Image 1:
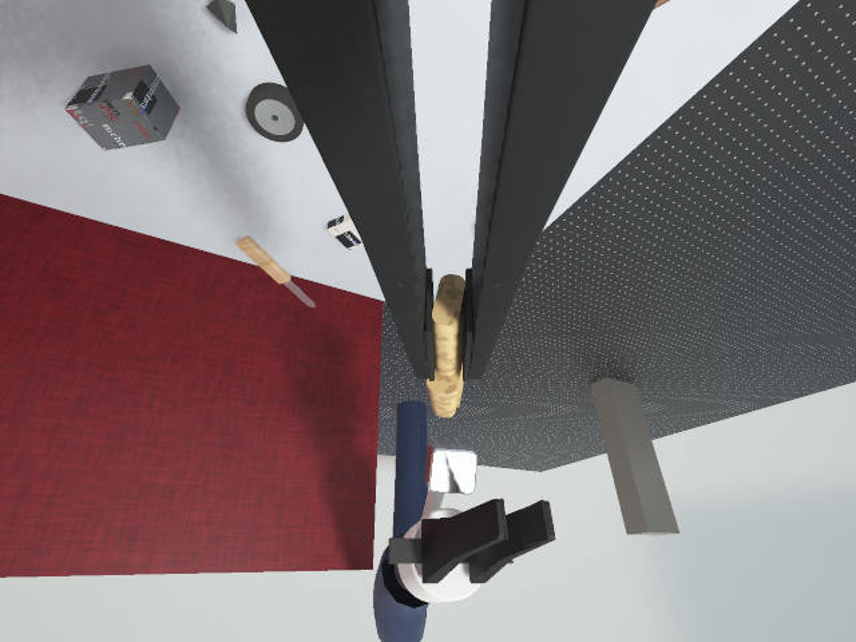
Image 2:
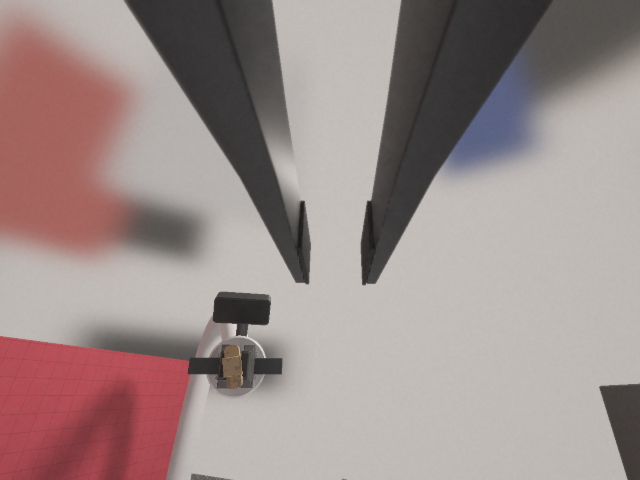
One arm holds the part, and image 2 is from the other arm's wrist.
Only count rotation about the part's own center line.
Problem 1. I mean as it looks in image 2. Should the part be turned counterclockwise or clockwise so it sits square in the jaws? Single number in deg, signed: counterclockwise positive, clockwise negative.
-11

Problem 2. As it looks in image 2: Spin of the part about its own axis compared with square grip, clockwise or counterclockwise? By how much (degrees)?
counterclockwise, 11°

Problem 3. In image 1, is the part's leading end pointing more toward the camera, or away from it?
away

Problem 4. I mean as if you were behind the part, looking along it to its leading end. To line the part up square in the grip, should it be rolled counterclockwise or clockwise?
counterclockwise
